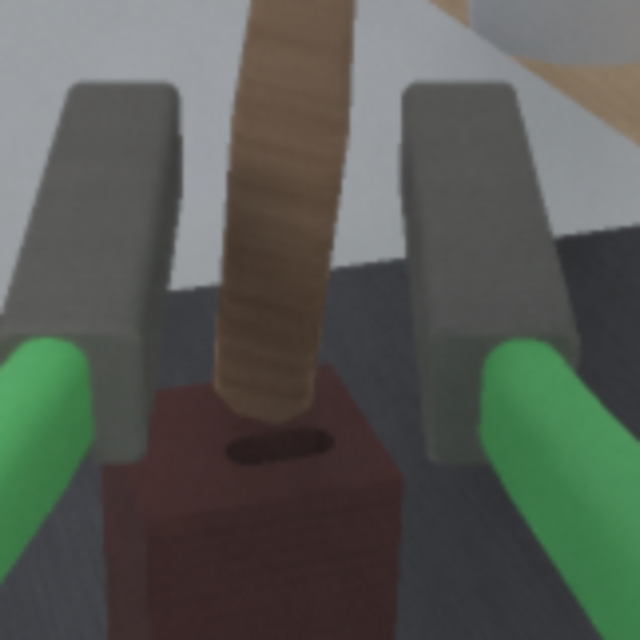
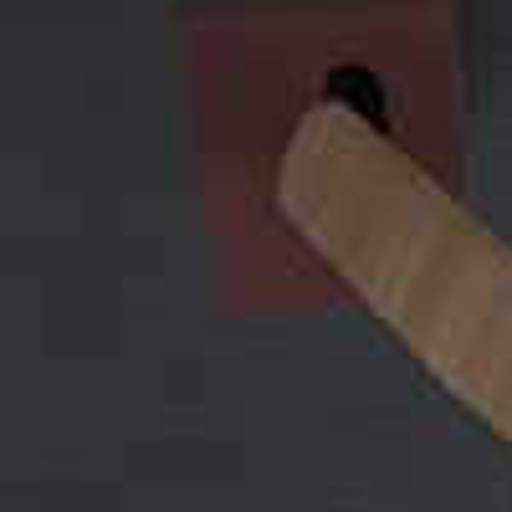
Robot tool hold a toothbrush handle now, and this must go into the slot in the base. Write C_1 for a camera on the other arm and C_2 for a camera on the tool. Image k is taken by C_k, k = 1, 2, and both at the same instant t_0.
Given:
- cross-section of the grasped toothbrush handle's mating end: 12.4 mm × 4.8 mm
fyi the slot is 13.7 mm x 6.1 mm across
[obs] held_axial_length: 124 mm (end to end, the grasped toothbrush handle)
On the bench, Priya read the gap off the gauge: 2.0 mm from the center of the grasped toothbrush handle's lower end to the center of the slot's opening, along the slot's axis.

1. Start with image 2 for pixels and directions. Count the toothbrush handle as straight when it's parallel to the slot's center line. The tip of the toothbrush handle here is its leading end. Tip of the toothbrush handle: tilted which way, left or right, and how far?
20° to the left

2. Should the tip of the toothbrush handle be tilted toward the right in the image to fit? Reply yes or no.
yes

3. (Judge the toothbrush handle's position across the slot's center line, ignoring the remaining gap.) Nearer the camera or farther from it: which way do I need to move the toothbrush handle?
Nearer the camera.

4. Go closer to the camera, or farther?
Closer.

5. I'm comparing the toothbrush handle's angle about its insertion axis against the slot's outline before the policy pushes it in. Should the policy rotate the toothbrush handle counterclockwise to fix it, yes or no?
Yes.

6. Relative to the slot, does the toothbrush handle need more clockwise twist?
No.
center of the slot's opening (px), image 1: (279, 446)
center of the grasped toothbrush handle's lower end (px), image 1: (260, 410)
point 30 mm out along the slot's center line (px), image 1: (282, 224)
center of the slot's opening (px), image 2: (357, 130)
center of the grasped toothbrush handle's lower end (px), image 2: (304, 147)
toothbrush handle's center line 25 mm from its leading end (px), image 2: (388, 229)
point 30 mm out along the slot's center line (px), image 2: (345, 228)
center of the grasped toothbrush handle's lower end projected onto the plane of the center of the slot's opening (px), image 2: (305, 141)
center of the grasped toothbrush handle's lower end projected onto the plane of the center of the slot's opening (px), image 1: (260, 424)
